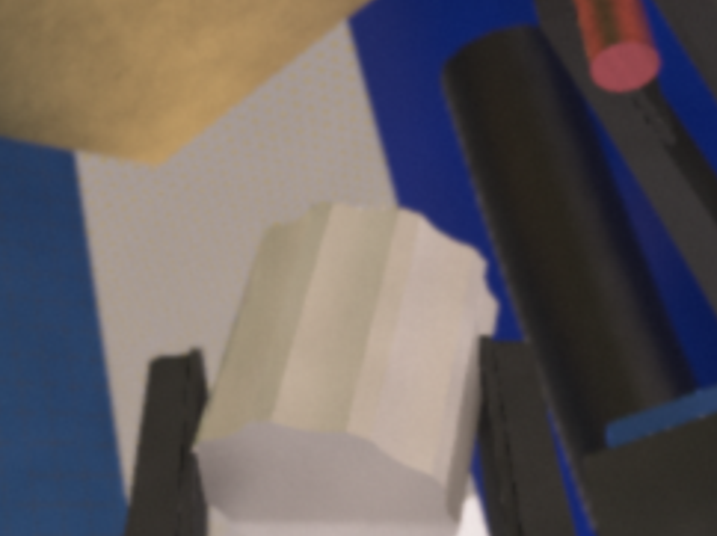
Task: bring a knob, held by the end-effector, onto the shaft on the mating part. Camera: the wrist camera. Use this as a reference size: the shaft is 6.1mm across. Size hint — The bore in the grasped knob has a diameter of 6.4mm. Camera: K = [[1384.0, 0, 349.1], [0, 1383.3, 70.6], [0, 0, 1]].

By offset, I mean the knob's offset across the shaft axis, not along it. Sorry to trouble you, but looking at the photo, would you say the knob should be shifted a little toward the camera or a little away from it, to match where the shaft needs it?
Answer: toward
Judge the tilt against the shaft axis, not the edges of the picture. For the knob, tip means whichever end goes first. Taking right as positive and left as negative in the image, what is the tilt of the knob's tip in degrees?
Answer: 14°
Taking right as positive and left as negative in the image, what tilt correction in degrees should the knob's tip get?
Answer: -14°
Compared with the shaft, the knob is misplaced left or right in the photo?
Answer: Left
